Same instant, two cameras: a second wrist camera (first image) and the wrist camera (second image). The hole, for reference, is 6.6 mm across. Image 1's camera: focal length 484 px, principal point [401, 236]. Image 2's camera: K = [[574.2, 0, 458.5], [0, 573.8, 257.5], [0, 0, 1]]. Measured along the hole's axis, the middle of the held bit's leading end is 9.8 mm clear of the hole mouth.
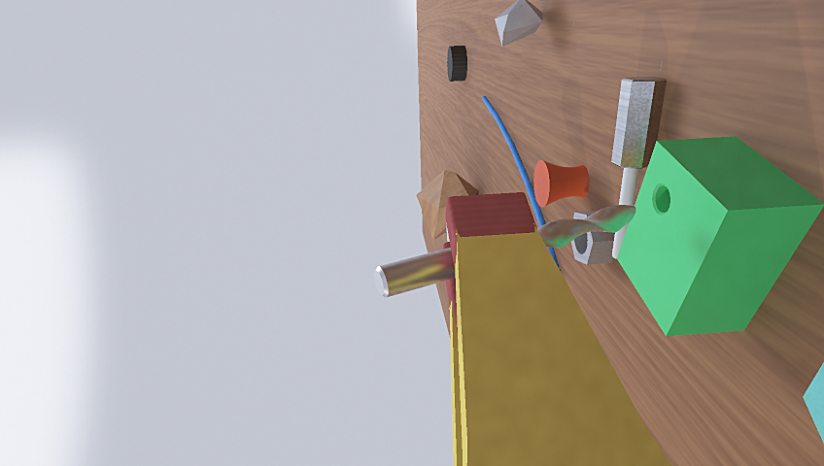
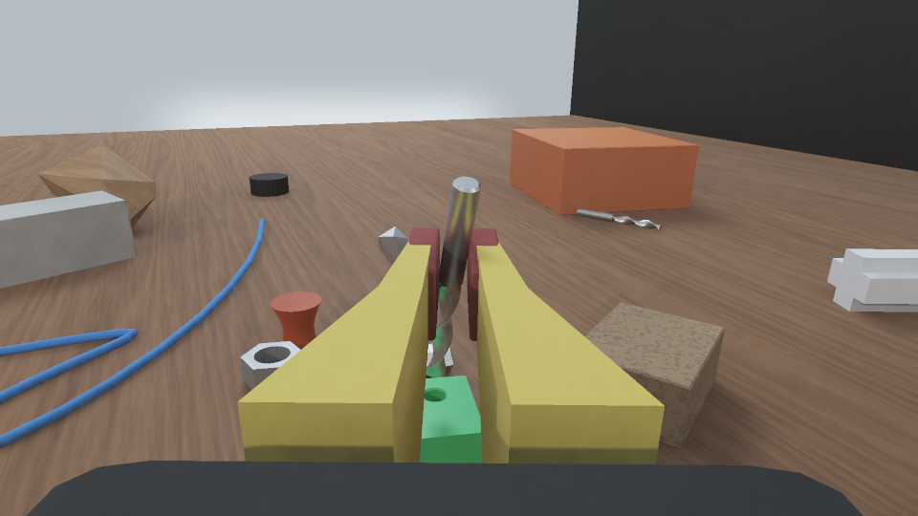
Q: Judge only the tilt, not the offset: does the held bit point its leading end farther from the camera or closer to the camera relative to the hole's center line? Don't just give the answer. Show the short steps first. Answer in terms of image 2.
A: If it were straight, the held bit would be seen about 59° from end-on
It's seen about 40° from end-on
Its rear end leans 59 - 40 = 19° closer to the camera, so its leading end points farther from the camera
=> Farther

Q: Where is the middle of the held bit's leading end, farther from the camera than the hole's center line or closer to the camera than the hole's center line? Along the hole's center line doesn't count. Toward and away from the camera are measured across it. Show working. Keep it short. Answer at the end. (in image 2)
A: Image 2: leading end at [434, 373], hole at [434, 394]
Image 1: leading end at [628, 215], hole at [661, 199]
Let g be the gap along the axis, d the offset away from image 2's camera, and s the offset to the right in image 2
s ≈ -0.1 mm
In image 2 it looks 5.8 mm out along the axis: 0.84 g + 0.55 d = 5.8
In image 1 it looks 3.2 mm across the axis (down is positive): -0.7 d - 0.71 s = 3.2
Solving: g = 9.8 mm, d = -4.5 mm
=> Closer

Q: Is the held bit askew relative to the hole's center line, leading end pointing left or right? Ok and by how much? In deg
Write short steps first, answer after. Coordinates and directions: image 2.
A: Leading end at [434, 373]
50 mm back along its center line: [459, 231]
If it were straight, that would be at [434, 200]
The difference has a component of 23.3 px right
At about 4.15 px/mm, that's 23.3 / 4.15 = 5.6 mm
Its rear end leans asin(5.6 / 50) = 6° that way, so its leading end points left
=> Left, 6 degrees
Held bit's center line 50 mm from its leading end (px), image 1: [439, 266]
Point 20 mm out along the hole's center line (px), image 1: [579, 204]
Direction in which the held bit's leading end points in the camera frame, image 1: [0.91, -0.22, 0.34]
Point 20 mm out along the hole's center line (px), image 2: [434, 333]
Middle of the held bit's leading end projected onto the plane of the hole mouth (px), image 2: [434, 403]
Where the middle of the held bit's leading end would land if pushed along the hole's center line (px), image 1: [669, 212]

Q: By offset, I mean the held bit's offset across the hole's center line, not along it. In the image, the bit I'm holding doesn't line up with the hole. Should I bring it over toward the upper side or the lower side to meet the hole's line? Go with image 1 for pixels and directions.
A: upper

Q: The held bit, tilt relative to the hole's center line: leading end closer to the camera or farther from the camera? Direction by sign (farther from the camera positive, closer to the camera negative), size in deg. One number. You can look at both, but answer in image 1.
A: 18

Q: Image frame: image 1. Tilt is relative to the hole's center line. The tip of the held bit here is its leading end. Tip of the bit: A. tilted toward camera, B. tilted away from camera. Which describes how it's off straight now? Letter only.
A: B
